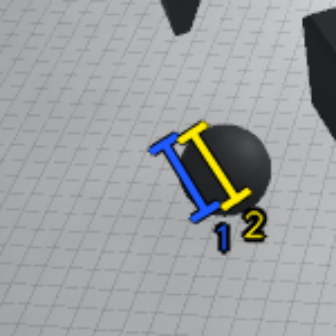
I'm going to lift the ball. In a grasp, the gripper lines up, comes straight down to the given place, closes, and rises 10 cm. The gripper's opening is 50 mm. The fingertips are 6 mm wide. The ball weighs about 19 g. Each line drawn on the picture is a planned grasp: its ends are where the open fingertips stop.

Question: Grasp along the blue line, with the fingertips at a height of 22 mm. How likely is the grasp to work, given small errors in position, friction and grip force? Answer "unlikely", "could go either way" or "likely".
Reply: unlikely
